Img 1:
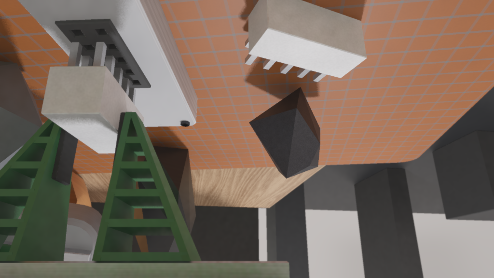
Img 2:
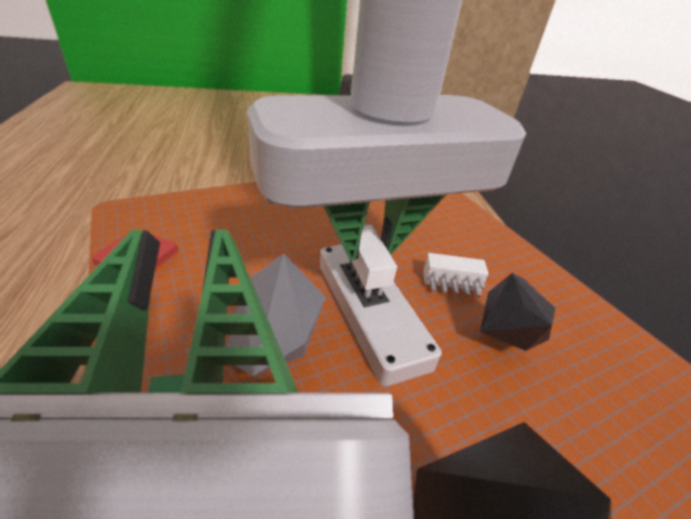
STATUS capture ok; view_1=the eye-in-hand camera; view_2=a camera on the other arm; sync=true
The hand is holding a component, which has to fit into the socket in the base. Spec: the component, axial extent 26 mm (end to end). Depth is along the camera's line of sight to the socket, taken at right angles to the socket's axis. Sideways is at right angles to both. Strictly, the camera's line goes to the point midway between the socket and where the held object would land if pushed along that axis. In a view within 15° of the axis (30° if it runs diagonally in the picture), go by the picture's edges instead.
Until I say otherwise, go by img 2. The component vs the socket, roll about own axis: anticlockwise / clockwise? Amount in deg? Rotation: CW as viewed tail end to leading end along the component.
Clockwise, 3°

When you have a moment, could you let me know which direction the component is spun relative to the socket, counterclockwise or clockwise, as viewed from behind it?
Clockwise

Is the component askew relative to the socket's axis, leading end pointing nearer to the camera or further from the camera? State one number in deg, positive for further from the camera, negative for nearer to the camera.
2

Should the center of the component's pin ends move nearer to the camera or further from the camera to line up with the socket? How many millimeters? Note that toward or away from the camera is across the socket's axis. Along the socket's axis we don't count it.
0 mm

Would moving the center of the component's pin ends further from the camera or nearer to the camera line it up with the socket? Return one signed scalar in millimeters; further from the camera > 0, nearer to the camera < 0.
0

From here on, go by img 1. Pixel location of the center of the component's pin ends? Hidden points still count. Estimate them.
[107, 69]

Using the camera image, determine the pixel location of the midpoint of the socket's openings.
[109, 61]

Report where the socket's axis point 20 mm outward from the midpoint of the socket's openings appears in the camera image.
[101, 109]

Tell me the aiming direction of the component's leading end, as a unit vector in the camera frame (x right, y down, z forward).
[-0.01, -0.95, 0.32]

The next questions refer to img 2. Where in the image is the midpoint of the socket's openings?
[363, 281]

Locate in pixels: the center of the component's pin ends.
[364, 276]

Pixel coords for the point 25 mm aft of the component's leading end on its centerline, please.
[370, 247]

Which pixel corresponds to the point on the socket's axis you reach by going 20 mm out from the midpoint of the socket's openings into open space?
[367, 257]

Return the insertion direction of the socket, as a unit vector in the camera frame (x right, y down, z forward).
[-0.09, 0.78, 0.62]

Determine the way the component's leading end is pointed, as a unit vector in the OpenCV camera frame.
[-0.11, 0.75, 0.66]

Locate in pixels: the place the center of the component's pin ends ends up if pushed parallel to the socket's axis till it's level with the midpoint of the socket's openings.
[363, 281]

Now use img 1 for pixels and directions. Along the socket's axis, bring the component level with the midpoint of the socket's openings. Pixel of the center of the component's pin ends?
[109, 60]

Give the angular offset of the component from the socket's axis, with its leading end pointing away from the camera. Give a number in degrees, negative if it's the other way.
-2

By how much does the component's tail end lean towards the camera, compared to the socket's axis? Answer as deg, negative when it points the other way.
-2
